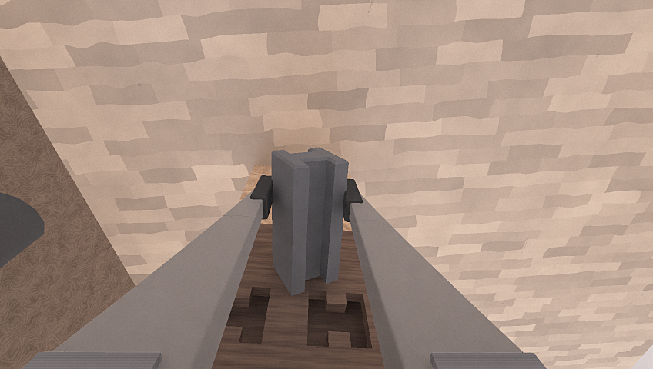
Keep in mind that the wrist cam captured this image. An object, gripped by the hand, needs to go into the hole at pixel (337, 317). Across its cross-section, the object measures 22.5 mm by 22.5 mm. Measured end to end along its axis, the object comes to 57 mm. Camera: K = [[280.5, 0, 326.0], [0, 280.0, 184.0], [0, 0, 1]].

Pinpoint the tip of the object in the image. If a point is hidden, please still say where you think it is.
[304, 273]
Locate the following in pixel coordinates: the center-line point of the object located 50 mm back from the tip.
[308, 171]
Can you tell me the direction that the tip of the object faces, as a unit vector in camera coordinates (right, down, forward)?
[-0.06, 0.93, 0.36]
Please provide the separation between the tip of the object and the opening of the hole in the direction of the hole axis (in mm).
2 mm
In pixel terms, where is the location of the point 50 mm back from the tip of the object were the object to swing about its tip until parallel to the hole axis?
[316, 180]
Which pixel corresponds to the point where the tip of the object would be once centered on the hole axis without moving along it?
[338, 314]
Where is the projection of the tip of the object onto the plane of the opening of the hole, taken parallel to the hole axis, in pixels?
[303, 276]
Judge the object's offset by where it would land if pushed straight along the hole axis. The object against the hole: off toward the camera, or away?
away
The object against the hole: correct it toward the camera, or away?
toward the camera
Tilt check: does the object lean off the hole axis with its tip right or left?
right
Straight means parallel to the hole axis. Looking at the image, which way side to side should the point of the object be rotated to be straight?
Left
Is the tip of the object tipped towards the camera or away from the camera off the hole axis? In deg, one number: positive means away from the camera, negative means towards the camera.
-8
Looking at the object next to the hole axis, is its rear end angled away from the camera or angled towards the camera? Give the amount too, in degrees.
away, 8°
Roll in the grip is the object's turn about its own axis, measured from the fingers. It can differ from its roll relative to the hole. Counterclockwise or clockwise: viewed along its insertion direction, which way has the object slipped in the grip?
It has slipped counterclockwise in the grip.
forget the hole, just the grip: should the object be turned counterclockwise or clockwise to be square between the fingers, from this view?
clockwise
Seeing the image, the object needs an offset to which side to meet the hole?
The right
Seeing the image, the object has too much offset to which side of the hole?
The left
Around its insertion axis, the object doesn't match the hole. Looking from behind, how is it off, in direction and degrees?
Counter-clockwise by 27°
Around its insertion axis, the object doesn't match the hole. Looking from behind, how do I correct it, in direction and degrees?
Clockwise by 27°
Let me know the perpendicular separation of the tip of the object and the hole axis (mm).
25 mm
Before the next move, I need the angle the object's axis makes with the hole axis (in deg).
10°
